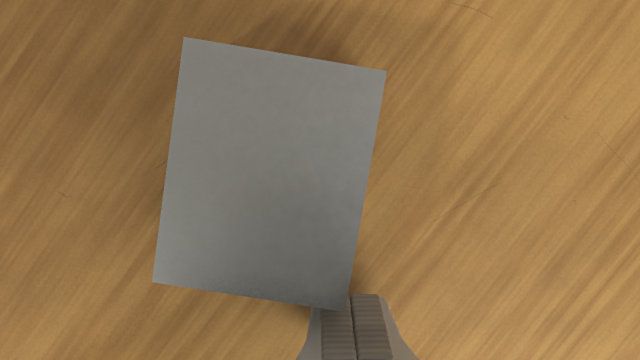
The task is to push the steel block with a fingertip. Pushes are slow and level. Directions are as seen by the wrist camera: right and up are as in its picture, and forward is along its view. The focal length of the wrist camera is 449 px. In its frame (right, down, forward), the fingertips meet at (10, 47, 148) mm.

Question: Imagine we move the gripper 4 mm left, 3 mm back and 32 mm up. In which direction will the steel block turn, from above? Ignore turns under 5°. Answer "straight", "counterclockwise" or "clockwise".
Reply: counterclockwise

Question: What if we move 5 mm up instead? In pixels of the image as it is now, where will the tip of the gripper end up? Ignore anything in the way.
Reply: (349, 305)

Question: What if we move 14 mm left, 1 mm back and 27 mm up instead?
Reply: (307, 238)
